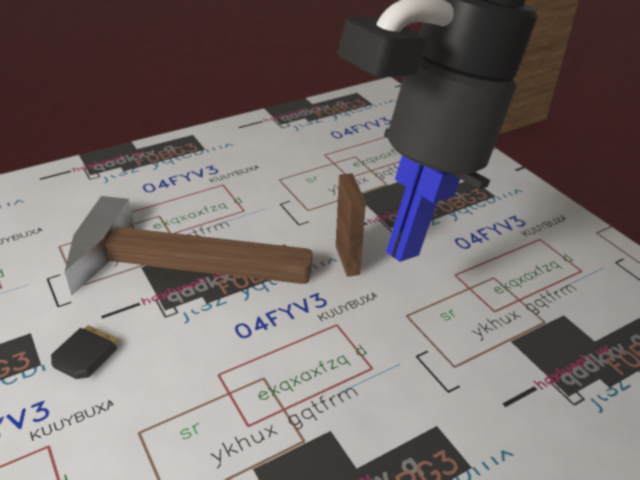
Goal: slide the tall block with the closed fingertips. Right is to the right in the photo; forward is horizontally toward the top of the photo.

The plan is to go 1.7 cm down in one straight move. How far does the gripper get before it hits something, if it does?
All the way
